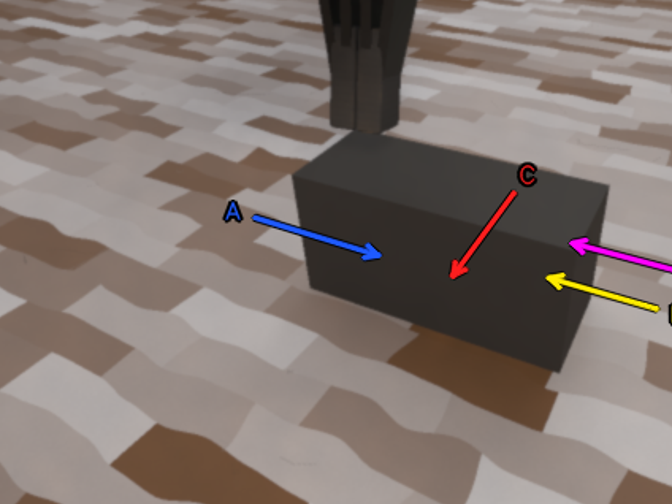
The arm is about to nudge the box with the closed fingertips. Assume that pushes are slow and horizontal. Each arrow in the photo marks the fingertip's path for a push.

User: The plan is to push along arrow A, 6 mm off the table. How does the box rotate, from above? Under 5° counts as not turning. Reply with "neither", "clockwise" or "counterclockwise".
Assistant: neither
